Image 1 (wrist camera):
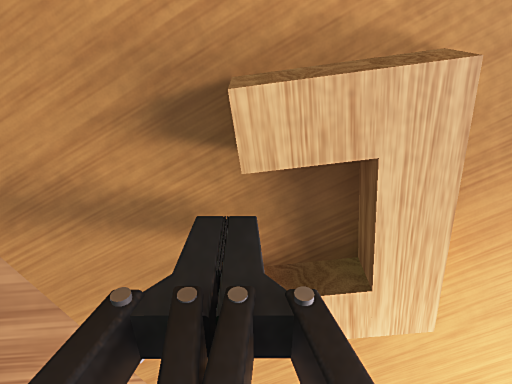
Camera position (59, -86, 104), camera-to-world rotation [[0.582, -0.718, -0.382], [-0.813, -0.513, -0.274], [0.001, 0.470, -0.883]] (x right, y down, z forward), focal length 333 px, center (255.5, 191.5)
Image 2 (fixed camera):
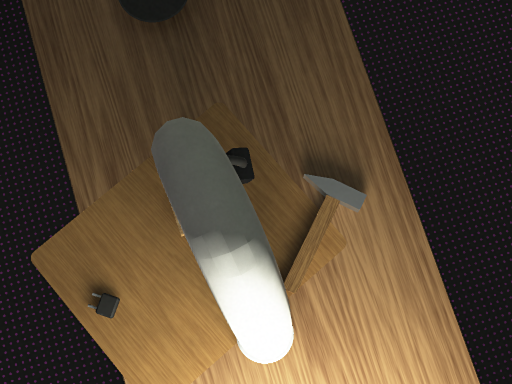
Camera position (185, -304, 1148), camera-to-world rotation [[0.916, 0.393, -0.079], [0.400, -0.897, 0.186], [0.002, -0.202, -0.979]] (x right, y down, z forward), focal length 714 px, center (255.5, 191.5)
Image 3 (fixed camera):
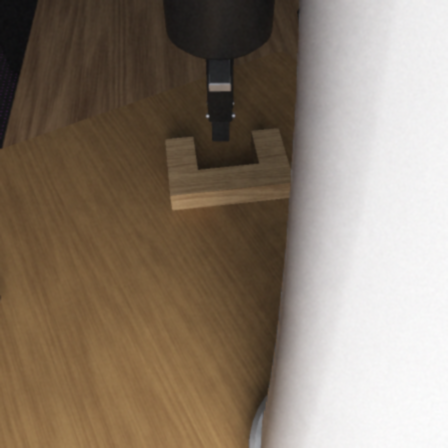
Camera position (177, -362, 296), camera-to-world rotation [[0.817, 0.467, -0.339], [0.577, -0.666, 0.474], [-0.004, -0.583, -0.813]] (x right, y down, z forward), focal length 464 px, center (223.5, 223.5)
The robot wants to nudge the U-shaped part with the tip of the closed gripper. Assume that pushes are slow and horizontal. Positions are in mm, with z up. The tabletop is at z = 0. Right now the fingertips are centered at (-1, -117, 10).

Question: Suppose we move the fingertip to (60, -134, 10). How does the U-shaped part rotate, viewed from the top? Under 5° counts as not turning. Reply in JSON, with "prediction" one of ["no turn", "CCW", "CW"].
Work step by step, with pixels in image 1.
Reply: The push goes from (227, 234) to (392, 121).
In image 1, it goes mostly right.
The center of mass is at (361, 216).
The push's line passes above the center of mass.
Pushing right, above the center of mass, turns it clockwise.
Answer: {"prediction": "CW"}
